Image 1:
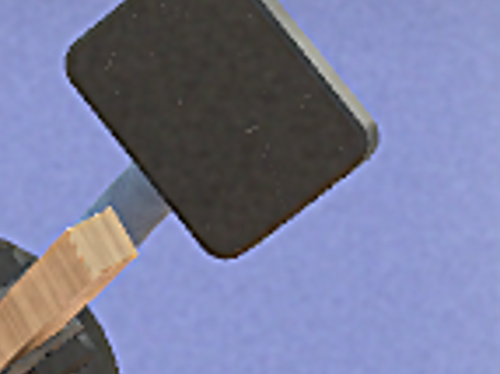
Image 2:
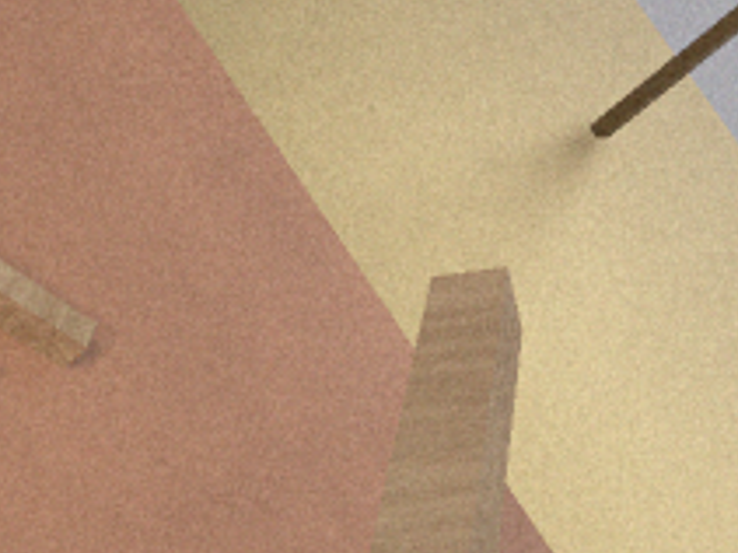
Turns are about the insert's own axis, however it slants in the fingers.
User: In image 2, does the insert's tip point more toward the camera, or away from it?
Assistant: Away
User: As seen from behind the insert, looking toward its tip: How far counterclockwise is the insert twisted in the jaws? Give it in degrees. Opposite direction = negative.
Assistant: 8.9
